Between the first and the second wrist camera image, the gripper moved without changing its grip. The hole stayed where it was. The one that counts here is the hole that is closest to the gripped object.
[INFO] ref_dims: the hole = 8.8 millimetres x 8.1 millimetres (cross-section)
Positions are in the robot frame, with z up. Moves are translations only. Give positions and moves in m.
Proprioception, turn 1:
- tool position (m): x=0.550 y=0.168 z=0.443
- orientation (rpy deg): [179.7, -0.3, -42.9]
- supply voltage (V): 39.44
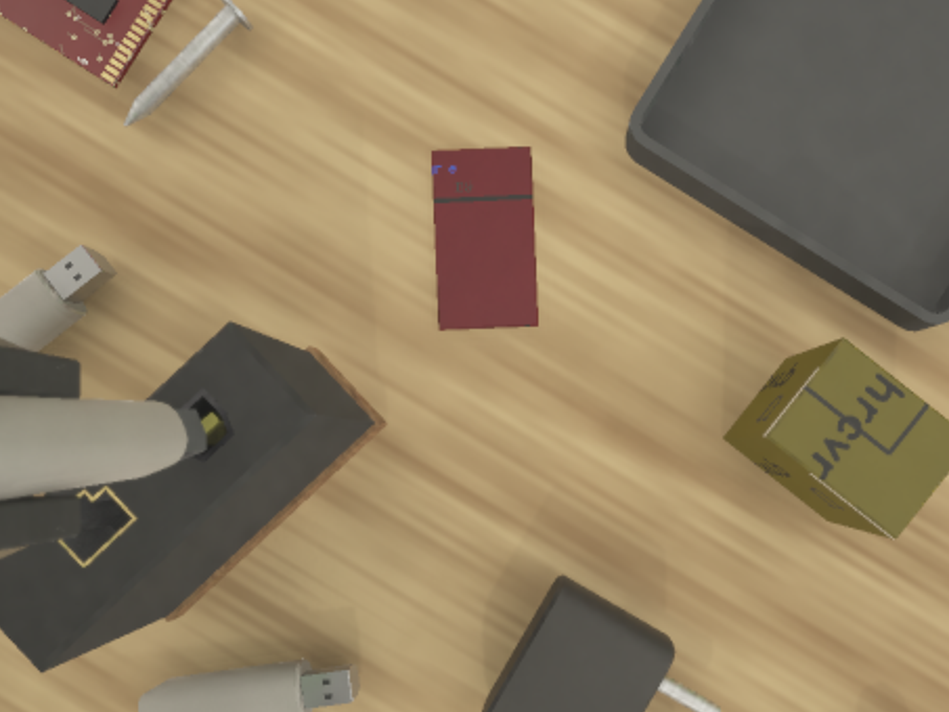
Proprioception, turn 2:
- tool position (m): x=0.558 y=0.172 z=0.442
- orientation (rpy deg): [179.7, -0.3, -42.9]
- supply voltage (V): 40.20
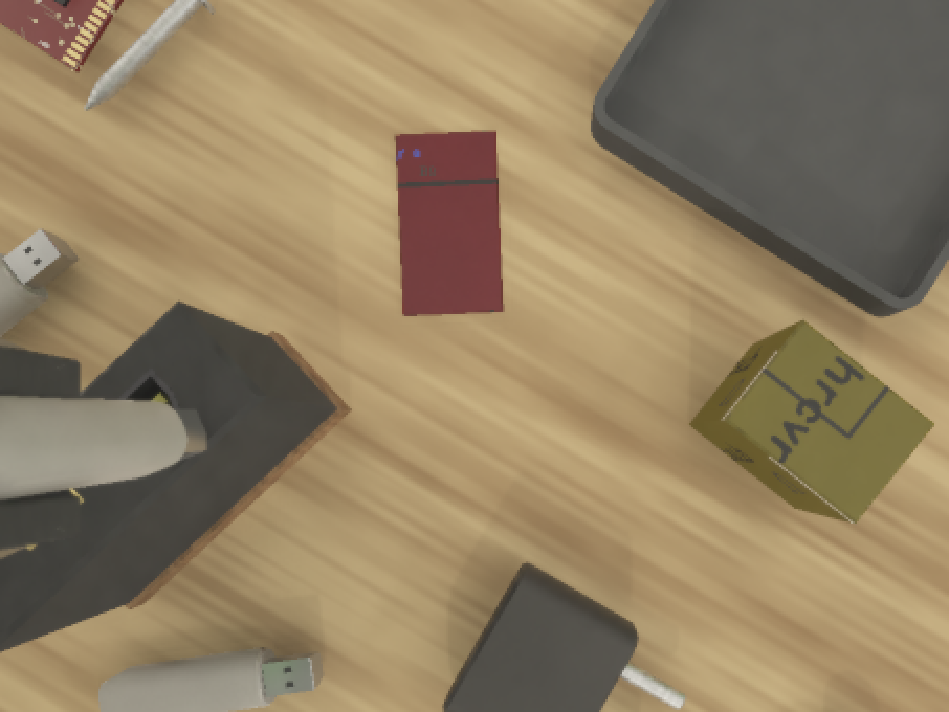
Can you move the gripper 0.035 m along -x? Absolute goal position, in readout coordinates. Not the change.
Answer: x=0.523 y=0.172 z=0.442
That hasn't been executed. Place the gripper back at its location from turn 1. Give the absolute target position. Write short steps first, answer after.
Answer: Now at x=0.558 y=0.172 z=0.442
Move by x=-0.008 y=-0.004 z=0.001
x: 0.558 - 0.008 = 0.550
y: 0.172 - 0.004 = 0.168
z: 0.442 + 0.001 = 0.443
Answer: x=0.550 y=0.168 z=0.443
